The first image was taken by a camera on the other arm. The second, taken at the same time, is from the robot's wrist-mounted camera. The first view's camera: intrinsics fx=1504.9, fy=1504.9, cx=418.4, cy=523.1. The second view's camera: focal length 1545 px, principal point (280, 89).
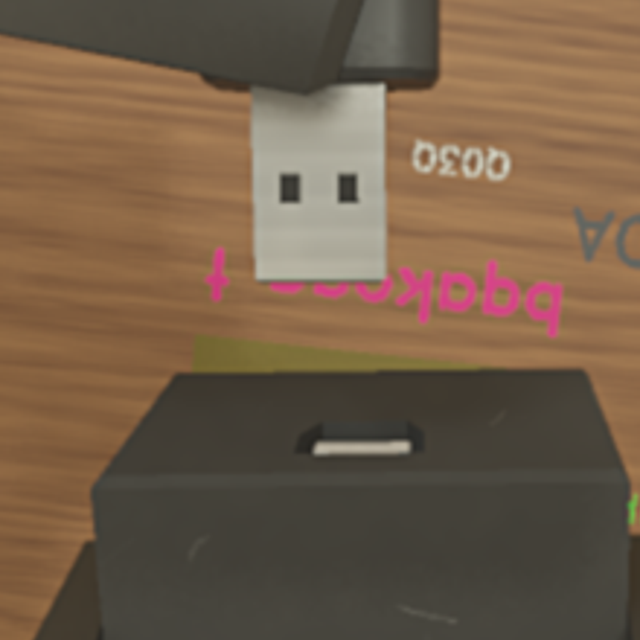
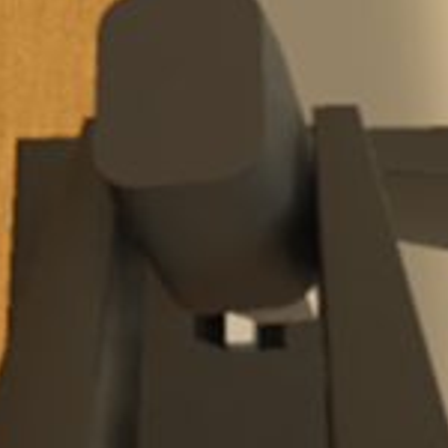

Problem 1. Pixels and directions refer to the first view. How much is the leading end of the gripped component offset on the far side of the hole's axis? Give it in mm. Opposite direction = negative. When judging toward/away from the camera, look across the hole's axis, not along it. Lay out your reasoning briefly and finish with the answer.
The first view: leading end at (325, 280), hole at (361, 436)
The second view: leading end at (270, 276), hole at (238, 303)
Let g be the gap along the axis, d the offset away from the first view's camera, and s the offset to the right in the first view
s ≈ -2.1 mm
In the first view it looks 10.0 mm out along the axis: 0.96 g + 0.27 d = 10.0
In the second view it looks 2.8 mm across the axis (right is positive): -1.0 d + 0.07 s = 2.8
Solving: g = 11.2 mm, d = -2.9 mm
Answer: -2.9
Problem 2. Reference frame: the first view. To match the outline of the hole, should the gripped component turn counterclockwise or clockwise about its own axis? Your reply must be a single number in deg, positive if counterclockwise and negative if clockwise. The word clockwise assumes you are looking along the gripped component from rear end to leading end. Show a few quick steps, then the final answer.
Across its leading end, its midline runs from (262, 281) to (387, 280)
Matched to the hole, that would run from (262, 281) to (387, 280)
So it's rolled about 0°
Answer: 0
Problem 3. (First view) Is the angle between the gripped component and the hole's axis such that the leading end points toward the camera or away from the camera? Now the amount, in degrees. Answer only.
Toward, 7°
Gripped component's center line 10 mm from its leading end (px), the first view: (322, 119)
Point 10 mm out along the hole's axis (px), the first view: (357, 290)
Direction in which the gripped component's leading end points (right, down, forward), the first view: [0.01, 0.98, 0.20]
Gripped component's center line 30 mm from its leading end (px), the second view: (191, 107)
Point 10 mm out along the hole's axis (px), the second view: (231, 261)
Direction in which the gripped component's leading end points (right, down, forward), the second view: [0.16, 0.46, 0.87]
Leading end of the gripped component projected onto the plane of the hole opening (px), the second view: (275, 322)
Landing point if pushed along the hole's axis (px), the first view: (331, 449)
